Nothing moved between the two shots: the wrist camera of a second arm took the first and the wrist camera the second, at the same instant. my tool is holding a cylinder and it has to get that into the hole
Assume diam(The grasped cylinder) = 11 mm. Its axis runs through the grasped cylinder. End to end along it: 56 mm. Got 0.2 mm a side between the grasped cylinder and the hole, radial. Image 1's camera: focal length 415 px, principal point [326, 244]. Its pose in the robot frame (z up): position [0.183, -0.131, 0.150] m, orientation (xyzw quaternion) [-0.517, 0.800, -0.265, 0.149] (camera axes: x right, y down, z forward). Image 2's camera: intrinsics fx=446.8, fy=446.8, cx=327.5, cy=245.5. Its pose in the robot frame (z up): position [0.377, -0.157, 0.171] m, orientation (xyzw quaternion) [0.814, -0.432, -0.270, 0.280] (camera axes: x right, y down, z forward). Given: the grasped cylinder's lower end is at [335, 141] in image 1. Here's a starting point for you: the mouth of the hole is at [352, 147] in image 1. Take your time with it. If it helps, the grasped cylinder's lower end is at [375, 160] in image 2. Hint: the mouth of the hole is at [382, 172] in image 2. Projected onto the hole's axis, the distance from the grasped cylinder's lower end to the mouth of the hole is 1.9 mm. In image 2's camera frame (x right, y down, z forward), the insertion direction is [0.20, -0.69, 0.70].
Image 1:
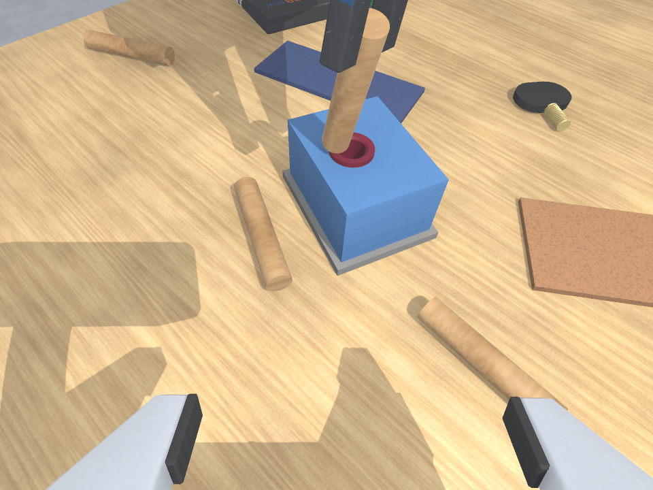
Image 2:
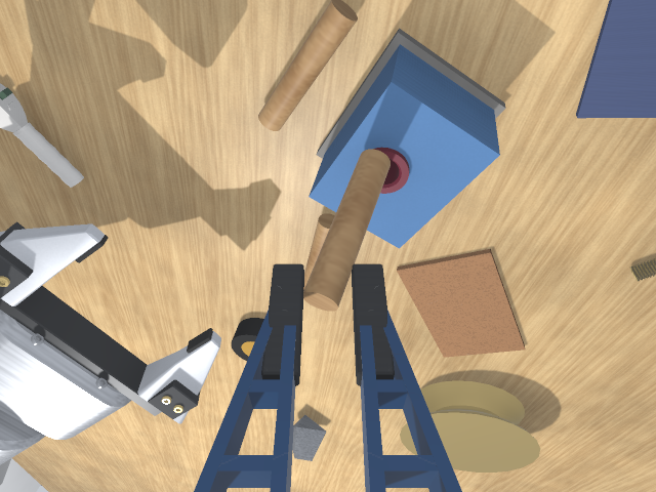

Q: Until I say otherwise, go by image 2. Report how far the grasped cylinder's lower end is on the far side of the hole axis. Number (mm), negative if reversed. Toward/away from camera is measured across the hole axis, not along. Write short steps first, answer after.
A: Image 2: tip at [375, 160], hole at [382, 172]
Image 1: tip at [335, 141], hole at [352, 147]
Let g be the gap along the axis, d the offset away from image 2's camera, and s the offset to the right in image 2
s ≈ -3.6 mm
In image 2 it looks -3.6 mm out along the axis: 0.58 g + 0.82 d + 0.02 s = -3.6
In image 1 it looks 1.7 mm out along the axis: 0.75 g - 0.37 d + 0.54 s = 1.7
Solving: g = 2.0 mm, d = -5.7 mm
=> -5.7
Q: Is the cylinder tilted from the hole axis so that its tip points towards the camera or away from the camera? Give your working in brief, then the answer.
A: If it were straight, the cylinder would be seen about 34° from end-on
It's seen about 49° from end-on
Its back end leans 49 - 34 = 15° away from the camera, so its tip points towards the camera
=> towards
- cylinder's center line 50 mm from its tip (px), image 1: [365, 40]
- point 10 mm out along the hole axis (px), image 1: [354, 126]
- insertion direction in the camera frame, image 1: [-0.03, 0.58, 0.82]
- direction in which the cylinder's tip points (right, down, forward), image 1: [-0.15, 0.34, 0.93]
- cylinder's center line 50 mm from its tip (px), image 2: [326, 284]
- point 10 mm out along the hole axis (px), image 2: [379, 189]
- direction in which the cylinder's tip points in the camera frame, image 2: [0.33, -0.81, 0.48]
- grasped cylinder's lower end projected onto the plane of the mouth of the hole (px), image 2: [375, 157]
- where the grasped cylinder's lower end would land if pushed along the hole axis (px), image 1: [335, 145]
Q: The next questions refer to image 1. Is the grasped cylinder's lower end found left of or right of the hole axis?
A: left
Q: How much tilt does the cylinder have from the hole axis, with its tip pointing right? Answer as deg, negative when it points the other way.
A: -8
